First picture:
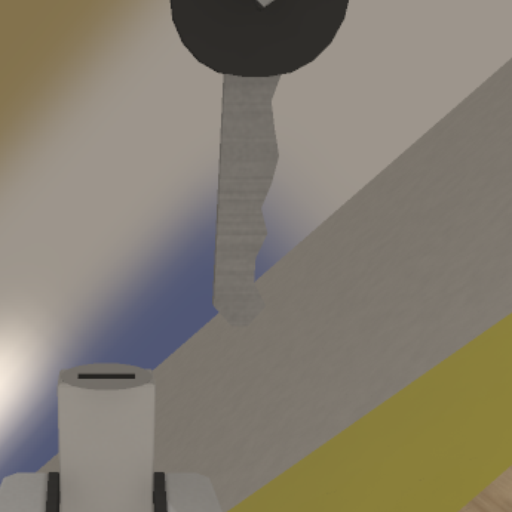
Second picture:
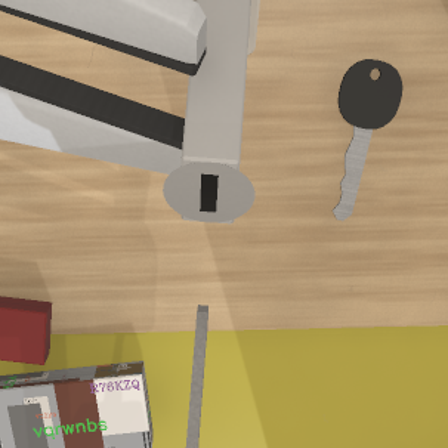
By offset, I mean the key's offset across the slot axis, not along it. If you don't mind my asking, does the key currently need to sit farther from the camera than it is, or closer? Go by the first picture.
closer
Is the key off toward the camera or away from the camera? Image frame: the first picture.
away from the camera
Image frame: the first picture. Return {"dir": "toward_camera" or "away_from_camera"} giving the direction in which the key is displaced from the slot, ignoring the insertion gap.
{"dir": "away_from_camera"}
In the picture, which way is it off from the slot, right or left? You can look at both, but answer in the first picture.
right
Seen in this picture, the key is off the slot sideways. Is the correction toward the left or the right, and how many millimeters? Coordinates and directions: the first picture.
Toward the left, 19.8 mm
